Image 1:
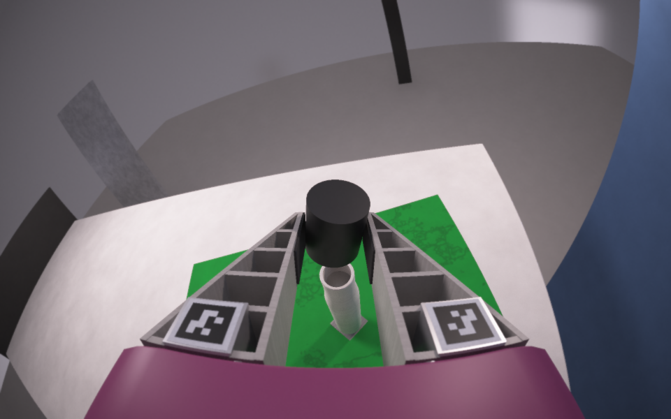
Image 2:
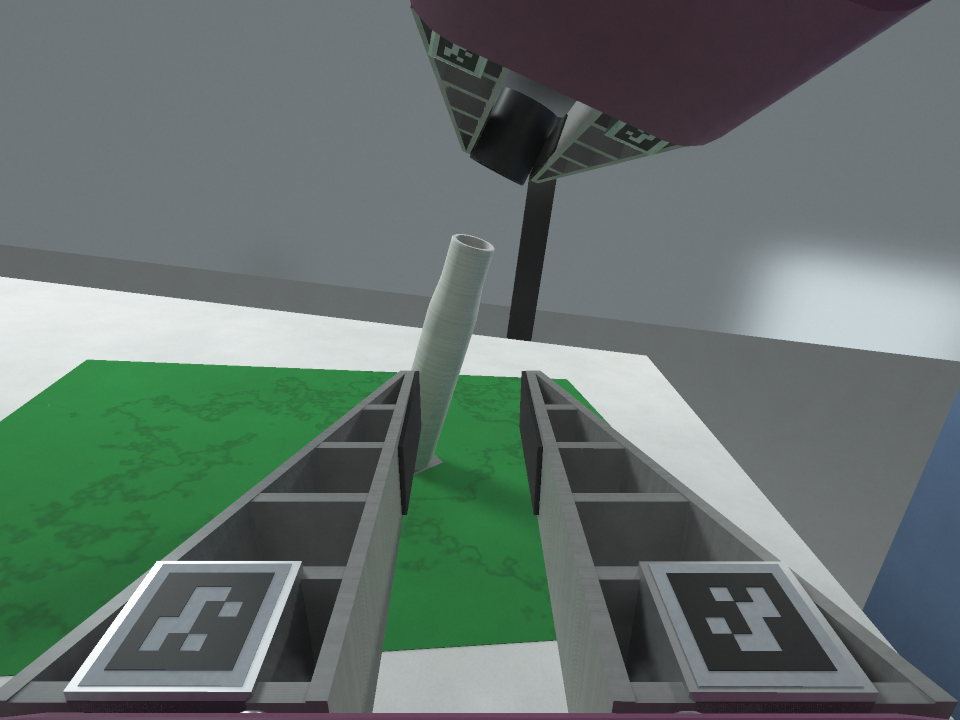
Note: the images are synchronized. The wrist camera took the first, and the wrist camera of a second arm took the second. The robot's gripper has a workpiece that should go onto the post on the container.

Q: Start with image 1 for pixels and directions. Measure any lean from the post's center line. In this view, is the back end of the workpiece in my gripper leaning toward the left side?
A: No

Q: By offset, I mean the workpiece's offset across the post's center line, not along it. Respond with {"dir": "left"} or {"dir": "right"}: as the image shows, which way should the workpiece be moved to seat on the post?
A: {"dir": "left"}

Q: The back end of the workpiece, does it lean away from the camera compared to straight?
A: Yes

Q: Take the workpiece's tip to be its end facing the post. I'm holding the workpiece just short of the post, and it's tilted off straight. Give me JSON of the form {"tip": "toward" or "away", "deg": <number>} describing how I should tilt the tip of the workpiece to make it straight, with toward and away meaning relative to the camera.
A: {"tip": "away", "deg": 6}

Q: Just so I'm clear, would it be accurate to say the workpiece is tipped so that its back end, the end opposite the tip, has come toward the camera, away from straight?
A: No

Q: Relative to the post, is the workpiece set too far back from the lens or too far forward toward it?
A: Too far back from the lens, 1 mm.

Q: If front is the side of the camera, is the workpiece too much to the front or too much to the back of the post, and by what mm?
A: Too much to the back, 1 mm.

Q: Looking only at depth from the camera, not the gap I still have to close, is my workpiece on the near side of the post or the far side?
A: It's on the far side.
